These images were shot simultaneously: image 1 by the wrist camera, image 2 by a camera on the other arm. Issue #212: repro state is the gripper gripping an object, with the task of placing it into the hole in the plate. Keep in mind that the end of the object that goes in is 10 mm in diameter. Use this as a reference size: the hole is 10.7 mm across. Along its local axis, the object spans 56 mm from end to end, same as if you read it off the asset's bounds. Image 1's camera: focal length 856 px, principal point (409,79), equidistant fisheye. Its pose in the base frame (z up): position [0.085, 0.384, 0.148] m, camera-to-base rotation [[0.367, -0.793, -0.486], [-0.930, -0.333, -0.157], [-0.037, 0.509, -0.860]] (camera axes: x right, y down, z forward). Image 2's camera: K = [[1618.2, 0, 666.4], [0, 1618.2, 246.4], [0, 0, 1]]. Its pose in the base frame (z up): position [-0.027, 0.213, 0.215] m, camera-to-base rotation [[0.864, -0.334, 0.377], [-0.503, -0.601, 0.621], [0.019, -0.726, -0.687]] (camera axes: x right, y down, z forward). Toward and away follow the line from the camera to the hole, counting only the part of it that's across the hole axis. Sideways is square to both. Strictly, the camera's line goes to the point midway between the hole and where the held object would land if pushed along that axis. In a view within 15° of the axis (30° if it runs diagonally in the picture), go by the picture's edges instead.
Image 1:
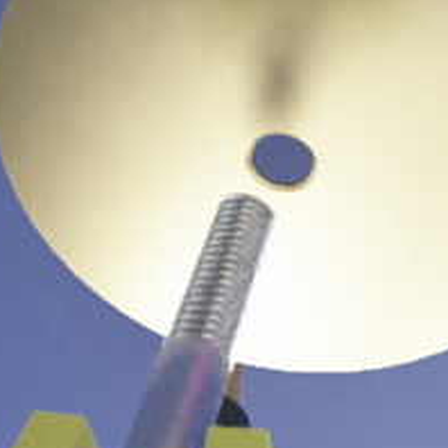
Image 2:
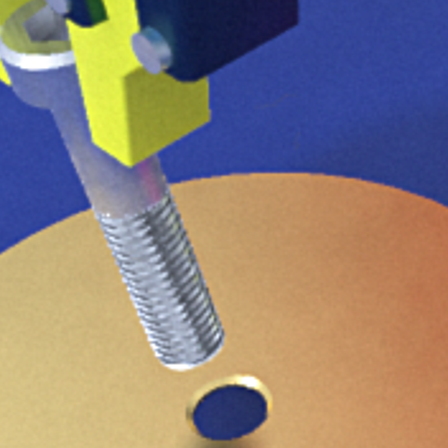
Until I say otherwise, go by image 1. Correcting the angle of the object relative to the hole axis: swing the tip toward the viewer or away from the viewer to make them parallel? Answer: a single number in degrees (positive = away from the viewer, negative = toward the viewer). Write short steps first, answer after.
Tip at (247,213)
30 mm back along its center line: (194,365)
If it were straight, that would be at (206,358)
The difference has a component of 10.9 px away from the viewer
At about 4.6 px/mm, that's 10.9 / 4.6 = 2.4 mm
Its tail end leans asin(2.4 / 30) = 5° that way, so its tip points toward the viewer
Final answer: +5

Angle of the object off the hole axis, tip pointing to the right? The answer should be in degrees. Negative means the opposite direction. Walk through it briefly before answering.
Tip at (247,213)
30 mm back along its center line: (194,365)
If it were straight, that would be at (206,358)
The difference has a component of 10.6 px to the left
At about 7.61 px/mm, that's 10.6 / 7.61 = 1.4 mm
Its tail end leans asin(1.4 / 30) = 3° that way, so its tip points to the right
Final answer: +3

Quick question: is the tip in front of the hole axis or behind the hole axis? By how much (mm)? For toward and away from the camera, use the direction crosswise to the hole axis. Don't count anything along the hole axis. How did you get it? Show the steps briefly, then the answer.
Image 1: tip at (247,213), hole at (281,163)
Image 2: tip at (191,345), hole at (229,407)
Let g be the gap along the axis, d the offset away from image 1's camera, and s the offset to the right in image 1
s ≈ -3.0 mm
In image 1 it looks 9.0 mm out along the axis: 0.61 g + 0.79 d + 0.01 s = 9.0
In image 2 it looks 9.8 mm out along the axis: 0.68 g - 0.16 d - 0.72 s = 9.8
Solving: g = 11.8 mm, d = 2.3 mm
Final answer: 2.3 mm behind
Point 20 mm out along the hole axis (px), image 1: (260,243)
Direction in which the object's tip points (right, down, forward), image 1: [0.11, -0.56, 0.82]
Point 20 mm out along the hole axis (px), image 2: (204,311)
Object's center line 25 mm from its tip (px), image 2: (138,215)
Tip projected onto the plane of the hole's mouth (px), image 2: (206,401)
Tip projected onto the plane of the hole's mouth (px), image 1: (261,168)

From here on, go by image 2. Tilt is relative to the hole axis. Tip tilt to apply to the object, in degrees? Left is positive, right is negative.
+5°

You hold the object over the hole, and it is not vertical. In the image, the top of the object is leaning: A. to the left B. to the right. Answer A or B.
A
